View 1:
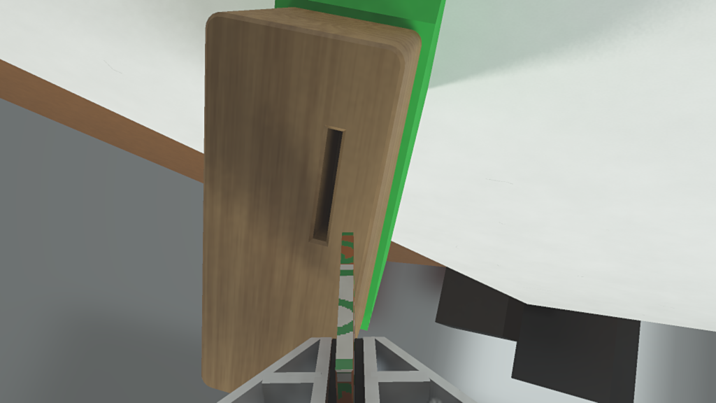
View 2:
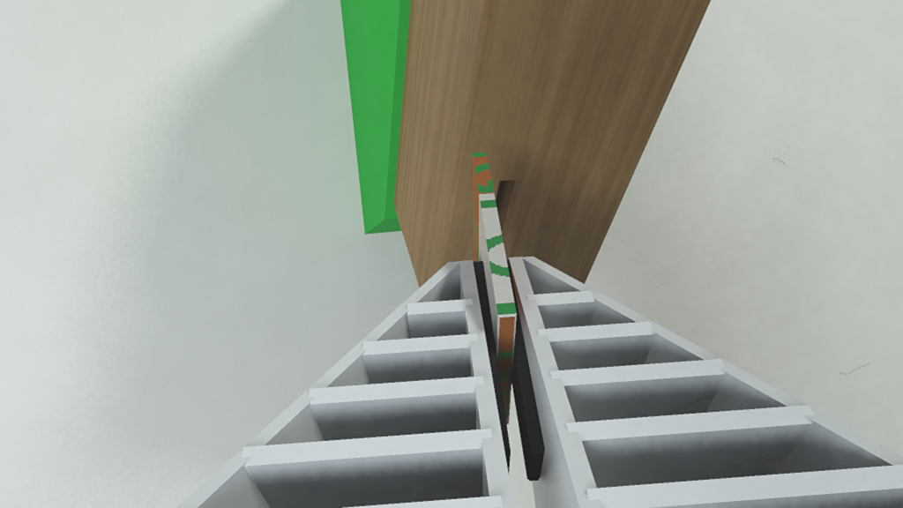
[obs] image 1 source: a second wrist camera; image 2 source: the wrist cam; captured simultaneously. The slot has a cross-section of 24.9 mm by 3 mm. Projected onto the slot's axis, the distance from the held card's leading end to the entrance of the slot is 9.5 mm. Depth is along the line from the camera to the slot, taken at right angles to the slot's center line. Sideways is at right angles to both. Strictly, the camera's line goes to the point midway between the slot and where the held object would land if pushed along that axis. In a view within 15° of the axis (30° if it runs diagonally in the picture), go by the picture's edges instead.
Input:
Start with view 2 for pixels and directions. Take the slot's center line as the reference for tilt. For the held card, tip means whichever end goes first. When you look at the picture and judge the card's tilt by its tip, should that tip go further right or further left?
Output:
The tip should go further left.
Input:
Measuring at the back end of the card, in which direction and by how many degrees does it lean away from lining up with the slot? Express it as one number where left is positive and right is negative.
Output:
+10°
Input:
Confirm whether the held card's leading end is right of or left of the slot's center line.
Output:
Left
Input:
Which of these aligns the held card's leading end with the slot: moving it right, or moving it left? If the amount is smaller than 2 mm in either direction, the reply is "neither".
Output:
neither
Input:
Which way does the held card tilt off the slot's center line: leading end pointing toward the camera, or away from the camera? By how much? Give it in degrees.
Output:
Away, 7°
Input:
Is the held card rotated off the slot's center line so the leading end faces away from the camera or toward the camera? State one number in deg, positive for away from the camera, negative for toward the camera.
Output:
7
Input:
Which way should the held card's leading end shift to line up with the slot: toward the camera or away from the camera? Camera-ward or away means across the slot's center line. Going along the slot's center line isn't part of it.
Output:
Away
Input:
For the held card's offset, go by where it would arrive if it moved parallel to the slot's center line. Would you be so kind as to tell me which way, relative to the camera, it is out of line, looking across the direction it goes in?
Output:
Toward the camera
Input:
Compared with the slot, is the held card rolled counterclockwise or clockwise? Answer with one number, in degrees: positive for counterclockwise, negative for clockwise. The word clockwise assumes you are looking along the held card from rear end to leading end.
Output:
10
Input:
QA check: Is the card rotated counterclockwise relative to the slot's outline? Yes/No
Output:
Yes
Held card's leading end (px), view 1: (349, 284)
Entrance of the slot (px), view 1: (326, 189)
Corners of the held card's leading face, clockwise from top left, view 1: (342, 231), (353, 231), (355, 331), (344, 331)
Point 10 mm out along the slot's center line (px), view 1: (311, 210)
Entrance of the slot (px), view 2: (496, 232)
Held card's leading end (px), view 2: (479, 212)
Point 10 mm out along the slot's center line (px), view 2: (513, 268)
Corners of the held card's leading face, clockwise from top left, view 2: (472, 152), (486, 151), (485, 263), (473, 264)
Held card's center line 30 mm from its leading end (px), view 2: (502, 363)
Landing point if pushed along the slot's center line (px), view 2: (463, 177)
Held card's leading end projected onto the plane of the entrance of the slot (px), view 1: (358, 259)
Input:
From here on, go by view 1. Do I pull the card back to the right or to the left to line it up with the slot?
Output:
left
